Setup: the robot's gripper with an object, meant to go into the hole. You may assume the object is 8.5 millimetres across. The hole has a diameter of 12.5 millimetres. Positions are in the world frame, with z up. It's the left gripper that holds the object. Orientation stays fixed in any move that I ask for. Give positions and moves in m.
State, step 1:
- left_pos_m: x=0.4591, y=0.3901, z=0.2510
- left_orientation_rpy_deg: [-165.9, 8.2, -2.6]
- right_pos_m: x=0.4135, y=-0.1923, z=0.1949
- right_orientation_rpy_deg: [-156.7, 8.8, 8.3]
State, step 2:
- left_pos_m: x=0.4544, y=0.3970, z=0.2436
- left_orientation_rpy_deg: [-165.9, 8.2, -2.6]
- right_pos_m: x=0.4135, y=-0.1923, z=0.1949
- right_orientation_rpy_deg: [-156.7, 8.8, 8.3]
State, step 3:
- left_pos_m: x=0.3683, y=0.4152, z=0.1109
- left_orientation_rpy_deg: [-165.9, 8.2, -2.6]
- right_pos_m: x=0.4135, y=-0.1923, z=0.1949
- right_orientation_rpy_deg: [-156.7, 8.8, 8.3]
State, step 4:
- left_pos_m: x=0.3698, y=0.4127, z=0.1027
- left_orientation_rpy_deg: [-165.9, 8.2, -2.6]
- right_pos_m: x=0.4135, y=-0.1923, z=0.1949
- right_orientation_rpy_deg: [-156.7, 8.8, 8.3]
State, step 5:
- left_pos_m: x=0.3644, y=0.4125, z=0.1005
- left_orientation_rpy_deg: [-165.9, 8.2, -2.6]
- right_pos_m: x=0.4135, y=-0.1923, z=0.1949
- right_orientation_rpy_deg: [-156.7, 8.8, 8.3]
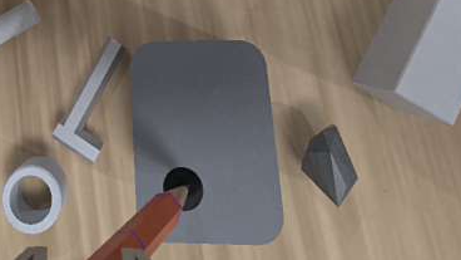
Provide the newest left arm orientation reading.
[-165.9, 8.2, -2.6]
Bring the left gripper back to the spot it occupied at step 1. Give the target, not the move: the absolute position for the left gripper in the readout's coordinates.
x=0.4591, y=0.3901, z=0.2510
